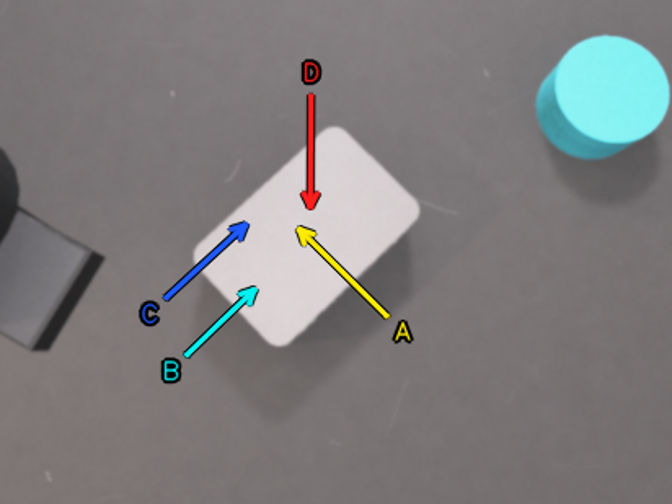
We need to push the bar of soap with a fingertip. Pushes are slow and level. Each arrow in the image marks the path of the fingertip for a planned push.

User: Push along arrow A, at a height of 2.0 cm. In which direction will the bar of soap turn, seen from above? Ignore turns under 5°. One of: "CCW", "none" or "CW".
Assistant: none
